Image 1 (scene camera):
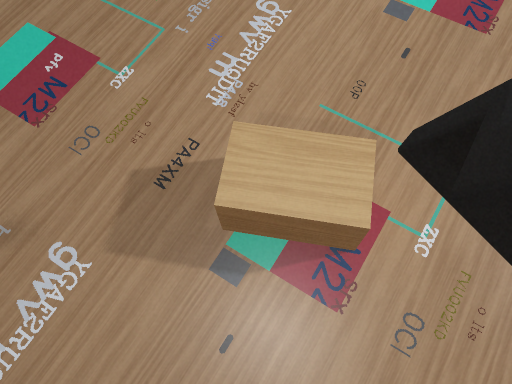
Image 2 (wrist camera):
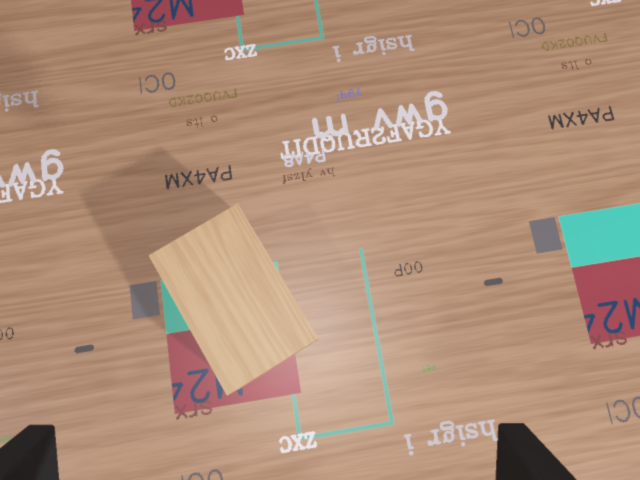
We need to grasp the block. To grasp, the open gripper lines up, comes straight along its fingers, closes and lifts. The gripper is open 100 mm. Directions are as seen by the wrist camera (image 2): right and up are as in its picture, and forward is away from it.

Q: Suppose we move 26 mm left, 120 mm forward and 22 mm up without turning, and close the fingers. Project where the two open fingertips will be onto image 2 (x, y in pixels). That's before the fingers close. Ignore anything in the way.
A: (129, 308) and (350, 307)

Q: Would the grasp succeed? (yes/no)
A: yes
